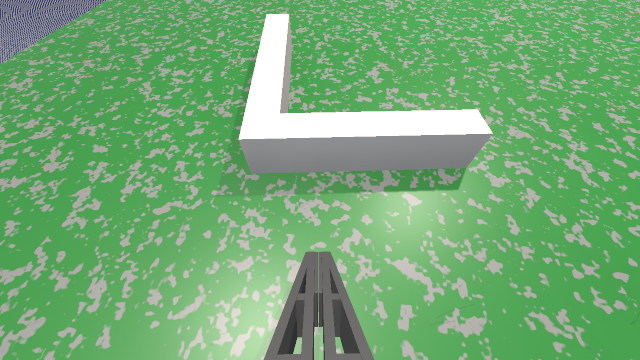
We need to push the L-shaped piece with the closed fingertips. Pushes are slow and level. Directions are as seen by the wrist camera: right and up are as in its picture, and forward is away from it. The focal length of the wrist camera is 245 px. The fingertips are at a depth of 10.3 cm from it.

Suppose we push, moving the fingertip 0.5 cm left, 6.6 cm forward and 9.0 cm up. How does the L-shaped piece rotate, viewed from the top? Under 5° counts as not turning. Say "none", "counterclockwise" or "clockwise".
none

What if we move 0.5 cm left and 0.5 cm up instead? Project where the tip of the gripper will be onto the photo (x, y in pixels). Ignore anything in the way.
(306, 254)
